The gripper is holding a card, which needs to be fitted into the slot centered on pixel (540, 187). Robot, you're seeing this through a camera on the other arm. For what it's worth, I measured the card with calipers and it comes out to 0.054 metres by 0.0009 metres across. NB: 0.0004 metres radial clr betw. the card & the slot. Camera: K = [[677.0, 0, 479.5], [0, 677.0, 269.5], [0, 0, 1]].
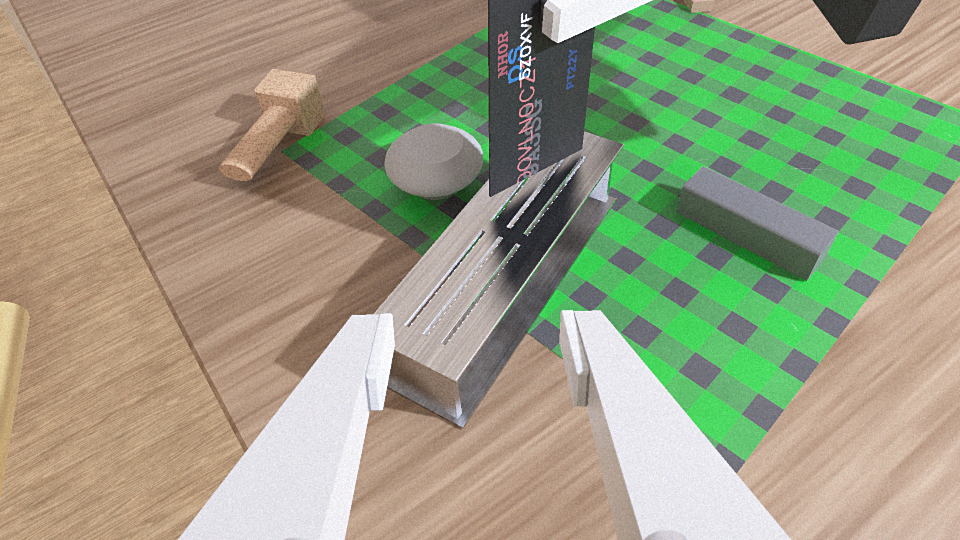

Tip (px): (537, 172)
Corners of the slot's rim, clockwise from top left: (566, 150), (569, 151), (511, 227), (507, 225)
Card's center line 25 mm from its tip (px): (540, 121)
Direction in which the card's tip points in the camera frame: [0.02, 0.72, 0.69]
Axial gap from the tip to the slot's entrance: 4 mm
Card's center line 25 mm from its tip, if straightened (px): (538, 125)
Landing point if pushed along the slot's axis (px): (537, 179)
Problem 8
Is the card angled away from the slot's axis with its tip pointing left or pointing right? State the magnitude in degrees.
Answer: 1° left
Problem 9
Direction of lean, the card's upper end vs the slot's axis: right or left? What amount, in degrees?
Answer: 1° right
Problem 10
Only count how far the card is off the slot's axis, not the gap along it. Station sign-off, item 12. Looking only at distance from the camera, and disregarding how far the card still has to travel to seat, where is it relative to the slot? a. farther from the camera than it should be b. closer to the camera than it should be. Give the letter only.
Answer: a
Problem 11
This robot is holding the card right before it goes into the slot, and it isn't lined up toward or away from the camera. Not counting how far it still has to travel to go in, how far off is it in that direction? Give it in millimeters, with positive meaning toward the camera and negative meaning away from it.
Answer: -5 mm
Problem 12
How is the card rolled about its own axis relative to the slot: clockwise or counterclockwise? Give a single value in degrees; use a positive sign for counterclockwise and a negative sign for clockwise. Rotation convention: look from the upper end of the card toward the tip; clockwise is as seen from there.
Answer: -19
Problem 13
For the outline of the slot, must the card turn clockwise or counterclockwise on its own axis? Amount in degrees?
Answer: 19° counterclockwise
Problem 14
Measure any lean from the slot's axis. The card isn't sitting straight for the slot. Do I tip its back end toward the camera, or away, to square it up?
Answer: Toward
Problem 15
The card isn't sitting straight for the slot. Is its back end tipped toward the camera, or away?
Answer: Away
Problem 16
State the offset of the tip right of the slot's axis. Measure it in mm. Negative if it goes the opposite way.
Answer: -1
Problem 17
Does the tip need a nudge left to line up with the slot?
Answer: No
